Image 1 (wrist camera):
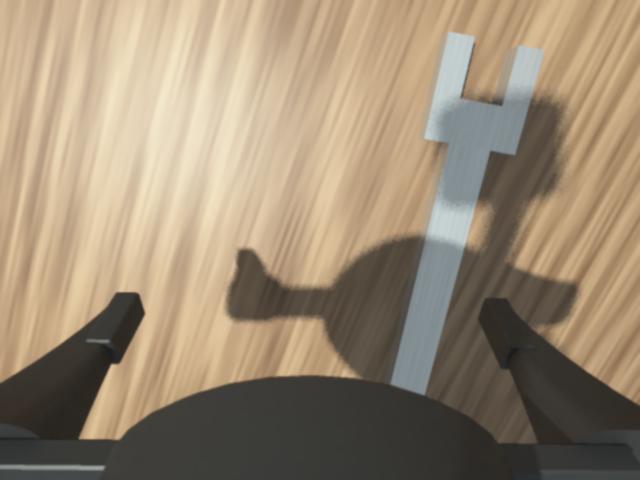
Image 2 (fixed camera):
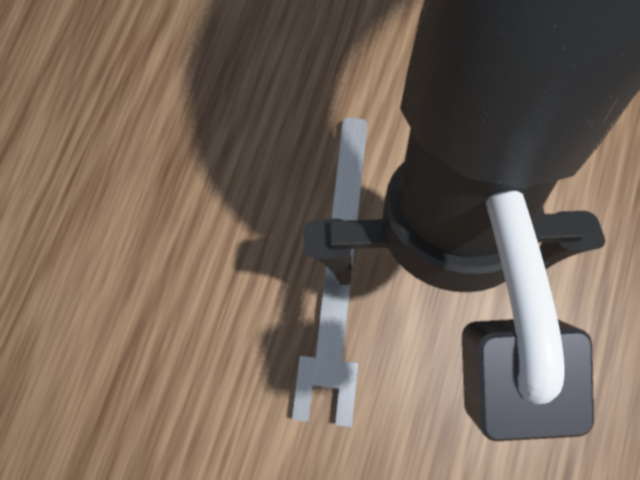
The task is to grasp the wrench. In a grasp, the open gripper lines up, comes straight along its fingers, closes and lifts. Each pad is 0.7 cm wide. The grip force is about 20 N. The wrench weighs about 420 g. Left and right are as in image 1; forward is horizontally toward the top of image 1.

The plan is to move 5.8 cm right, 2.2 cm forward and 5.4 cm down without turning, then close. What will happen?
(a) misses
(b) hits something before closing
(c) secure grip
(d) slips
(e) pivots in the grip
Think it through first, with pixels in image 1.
Open fingertips: [323, 207] and [565, 212]
Their height above the table: 1.7 cm
Way in: clear.
Between the pads: nothing. They close 0.5 cm short of it.
Answer: a

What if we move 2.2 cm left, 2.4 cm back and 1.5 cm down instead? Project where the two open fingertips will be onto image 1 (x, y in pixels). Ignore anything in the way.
[106, 348] and [397, 352]

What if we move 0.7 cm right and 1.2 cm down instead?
[177, 289] and [486, 294]
